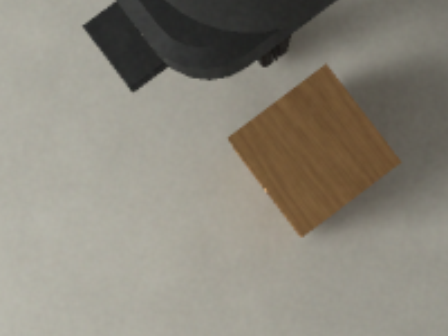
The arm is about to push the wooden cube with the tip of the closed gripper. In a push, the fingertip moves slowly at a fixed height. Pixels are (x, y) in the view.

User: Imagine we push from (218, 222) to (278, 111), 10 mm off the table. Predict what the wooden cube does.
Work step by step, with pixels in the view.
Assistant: In the view, it goes mostly up.
The center of mass is at (312, 156).
The push's line passes left of the center of mass.
Pushing up, left of the center of mass, turns it clockwise.
Answer: It slides, and turns clockwise by about 45° (seen from above).
